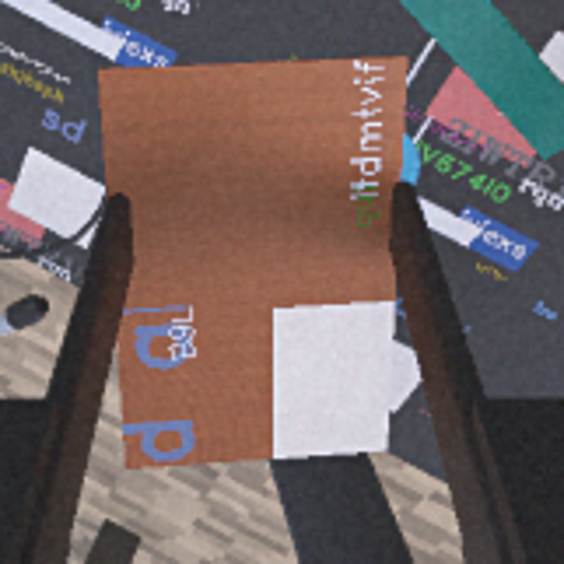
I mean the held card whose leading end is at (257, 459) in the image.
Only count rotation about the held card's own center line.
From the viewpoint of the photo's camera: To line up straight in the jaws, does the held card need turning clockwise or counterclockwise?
clockwise

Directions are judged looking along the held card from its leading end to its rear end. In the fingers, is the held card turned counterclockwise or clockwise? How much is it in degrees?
6° clockwise

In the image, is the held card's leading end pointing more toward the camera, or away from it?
away

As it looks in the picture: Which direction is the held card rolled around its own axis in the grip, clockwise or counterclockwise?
counterclockwise
